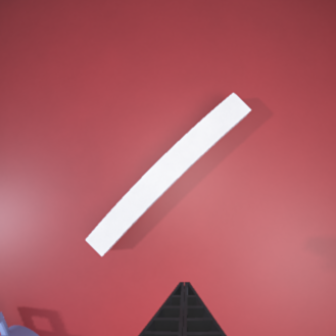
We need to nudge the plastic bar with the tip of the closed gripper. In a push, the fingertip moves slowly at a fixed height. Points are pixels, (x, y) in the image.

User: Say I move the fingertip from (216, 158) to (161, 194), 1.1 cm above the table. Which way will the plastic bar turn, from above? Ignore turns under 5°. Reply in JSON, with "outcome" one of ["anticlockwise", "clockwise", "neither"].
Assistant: {"outcome": "neither"}
